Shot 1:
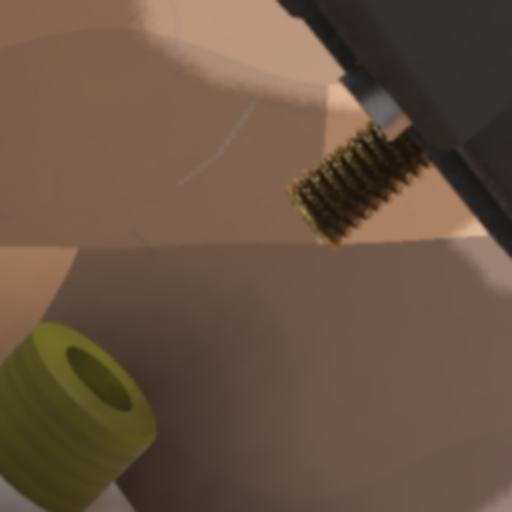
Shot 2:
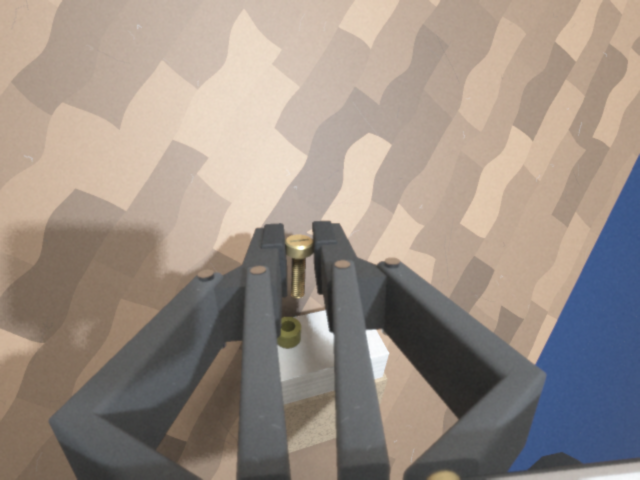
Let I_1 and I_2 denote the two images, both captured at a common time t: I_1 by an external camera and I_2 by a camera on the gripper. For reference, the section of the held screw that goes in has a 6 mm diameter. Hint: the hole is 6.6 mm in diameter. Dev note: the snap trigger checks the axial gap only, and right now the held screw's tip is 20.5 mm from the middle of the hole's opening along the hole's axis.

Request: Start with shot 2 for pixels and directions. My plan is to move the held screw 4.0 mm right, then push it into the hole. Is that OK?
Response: Not yet. That move goes the wrong way. Swing the held screw's rear end 9° towards the camera, pivoting on its tip. Shift the held screw 4.0 mm left. Then guide it straight in.
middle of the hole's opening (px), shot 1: [99, 379]
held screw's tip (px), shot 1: [309, 219]
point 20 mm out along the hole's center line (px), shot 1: [282, 190]
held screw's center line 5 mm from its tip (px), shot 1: [362, 175]
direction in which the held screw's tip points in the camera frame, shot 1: [-0.77, 0.64, 0.06]
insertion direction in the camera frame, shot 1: [-0.69, 0.71, 0.17]
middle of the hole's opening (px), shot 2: [288, 326]
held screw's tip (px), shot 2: [297, 294]
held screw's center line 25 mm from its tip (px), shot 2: [299, 242]
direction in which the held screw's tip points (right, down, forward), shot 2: [-0.06, 0.88, 0.48]
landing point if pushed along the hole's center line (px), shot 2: [296, 326]
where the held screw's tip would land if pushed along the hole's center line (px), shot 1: [117, 414]
